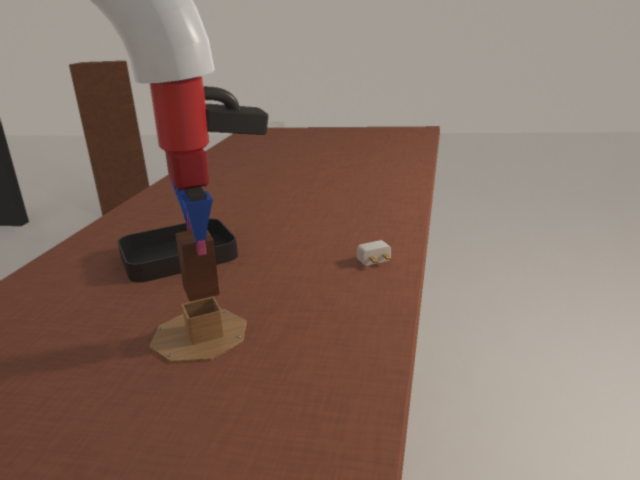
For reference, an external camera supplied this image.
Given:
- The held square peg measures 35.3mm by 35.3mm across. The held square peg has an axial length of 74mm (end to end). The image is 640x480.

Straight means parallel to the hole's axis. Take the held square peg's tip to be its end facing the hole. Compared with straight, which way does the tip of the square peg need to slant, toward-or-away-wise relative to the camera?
Toward the camera
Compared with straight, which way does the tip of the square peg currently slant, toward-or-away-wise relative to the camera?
Away from the camera
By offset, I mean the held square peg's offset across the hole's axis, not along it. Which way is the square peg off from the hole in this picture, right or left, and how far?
Right, 3.1 mm
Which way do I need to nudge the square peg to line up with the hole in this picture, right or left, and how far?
Left, 3.1 mm
